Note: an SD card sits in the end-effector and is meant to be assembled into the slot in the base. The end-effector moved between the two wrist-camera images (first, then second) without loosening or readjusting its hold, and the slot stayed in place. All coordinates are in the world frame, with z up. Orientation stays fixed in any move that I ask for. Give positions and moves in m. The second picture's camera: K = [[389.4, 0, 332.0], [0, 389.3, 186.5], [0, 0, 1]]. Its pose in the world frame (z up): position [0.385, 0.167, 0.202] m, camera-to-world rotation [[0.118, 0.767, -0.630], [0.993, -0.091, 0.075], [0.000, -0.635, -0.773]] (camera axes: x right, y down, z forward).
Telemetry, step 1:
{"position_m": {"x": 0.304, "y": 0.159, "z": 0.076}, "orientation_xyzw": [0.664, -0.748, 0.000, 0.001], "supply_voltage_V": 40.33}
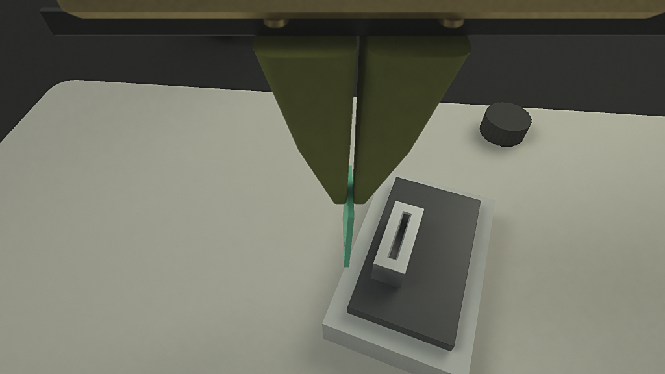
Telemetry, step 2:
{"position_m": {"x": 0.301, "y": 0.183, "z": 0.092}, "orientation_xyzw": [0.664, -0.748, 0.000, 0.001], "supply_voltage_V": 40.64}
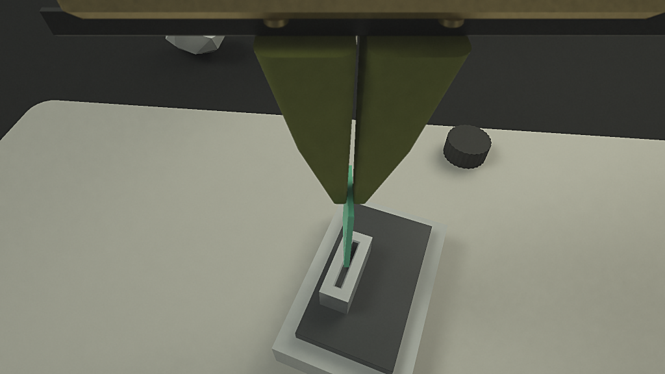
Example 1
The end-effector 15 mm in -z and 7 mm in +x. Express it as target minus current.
{"x": 0.007, "y": 0.000, "z": -0.015}
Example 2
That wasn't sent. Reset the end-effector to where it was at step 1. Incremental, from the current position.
{"x": 0.003, "y": -0.024, "z": -0.016}
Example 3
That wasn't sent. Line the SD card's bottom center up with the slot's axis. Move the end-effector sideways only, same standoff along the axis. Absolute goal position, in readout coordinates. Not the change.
{"x": 0.297, "y": 0.185, "z": 0.092}
